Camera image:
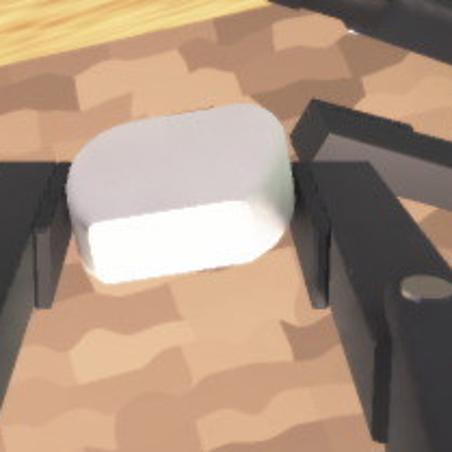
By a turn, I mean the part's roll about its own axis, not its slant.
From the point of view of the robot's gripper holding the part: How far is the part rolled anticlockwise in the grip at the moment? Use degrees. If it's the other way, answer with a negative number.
10.5

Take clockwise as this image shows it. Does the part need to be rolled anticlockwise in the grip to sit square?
no

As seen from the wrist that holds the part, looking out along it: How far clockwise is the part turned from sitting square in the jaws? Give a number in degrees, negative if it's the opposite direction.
-10.5

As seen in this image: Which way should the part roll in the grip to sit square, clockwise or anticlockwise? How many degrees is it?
10.5° clockwise
